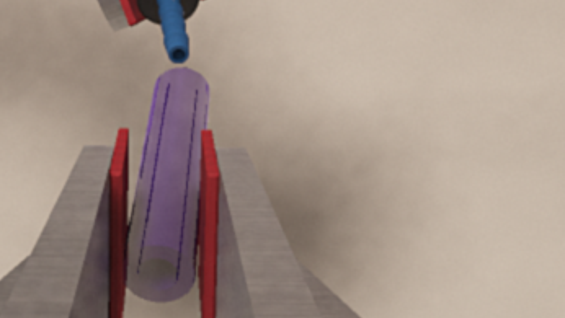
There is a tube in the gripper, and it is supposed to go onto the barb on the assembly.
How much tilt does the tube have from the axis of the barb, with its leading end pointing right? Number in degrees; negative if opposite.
9

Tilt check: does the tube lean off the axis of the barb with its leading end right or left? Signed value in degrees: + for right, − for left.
9

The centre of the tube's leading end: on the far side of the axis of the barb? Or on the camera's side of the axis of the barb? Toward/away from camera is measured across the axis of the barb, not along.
far side

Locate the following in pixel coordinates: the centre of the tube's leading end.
(182, 90)

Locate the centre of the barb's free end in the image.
(178, 54)

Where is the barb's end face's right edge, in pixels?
(189, 52)

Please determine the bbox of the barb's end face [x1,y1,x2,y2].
[168, 45, 189, 63]

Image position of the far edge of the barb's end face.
(180, 63)

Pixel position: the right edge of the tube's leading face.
(209, 88)

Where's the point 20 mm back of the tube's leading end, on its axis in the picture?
(172, 166)

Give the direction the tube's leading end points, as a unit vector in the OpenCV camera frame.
[0.08, -0.45, 0.89]

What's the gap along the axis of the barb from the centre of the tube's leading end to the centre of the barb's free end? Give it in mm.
8.4 mm

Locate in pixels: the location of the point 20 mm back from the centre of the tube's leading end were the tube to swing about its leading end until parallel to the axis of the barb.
(195, 166)

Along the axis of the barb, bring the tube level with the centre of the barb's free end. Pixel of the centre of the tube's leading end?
(177, 64)
